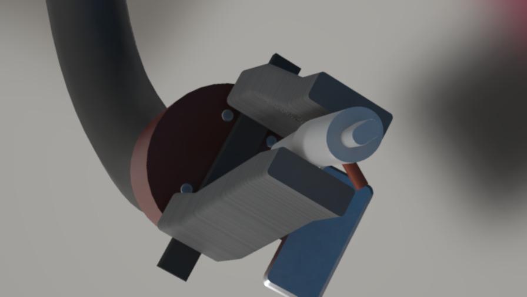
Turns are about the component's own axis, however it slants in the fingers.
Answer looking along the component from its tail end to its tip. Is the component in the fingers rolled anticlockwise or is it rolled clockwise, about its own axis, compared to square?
Anticlockwise
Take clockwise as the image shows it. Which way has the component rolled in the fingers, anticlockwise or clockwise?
Clockwise
